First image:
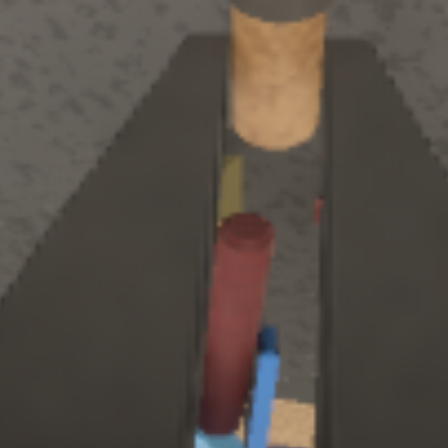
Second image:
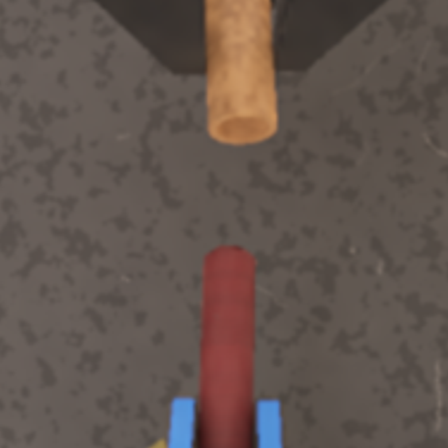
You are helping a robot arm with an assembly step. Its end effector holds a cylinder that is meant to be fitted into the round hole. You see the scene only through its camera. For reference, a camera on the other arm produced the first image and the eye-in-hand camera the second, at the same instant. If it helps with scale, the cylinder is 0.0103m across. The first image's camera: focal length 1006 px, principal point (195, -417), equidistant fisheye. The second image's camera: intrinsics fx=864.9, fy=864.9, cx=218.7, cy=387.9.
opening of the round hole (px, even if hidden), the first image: (275, 118)
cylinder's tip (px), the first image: (247, 225)
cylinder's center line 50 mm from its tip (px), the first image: (224, 377)
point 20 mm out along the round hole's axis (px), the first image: (271, 192)
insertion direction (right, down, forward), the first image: [-0.01, -0.96, -0.28]
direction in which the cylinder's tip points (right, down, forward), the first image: [0.06, -0.98, -0.17]
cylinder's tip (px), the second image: (229, 252)
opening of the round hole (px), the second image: (242, 128)
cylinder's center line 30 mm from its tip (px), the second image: (226, 399)
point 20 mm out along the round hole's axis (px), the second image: (247, 221)
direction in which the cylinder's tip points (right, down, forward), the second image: [0.02, -0.96, 0.28]
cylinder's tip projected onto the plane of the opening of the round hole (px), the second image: (224, 124)
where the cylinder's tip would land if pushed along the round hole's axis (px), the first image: (250, 127)

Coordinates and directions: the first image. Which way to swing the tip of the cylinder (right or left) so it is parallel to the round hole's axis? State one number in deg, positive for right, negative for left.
-4

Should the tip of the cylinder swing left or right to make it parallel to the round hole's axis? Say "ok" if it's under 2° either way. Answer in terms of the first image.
left

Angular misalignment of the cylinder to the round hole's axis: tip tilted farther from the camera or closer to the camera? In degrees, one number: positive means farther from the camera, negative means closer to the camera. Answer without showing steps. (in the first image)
6

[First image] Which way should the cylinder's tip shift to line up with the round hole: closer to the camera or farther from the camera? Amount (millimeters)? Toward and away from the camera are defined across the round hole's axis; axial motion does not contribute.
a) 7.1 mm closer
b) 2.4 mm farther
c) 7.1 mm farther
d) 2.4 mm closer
b

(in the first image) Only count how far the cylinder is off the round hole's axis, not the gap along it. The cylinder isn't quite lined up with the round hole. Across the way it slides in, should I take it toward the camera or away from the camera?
away

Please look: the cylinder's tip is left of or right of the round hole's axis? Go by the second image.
left

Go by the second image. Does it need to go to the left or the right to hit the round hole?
right

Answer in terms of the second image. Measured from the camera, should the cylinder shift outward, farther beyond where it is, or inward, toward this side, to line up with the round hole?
Outward
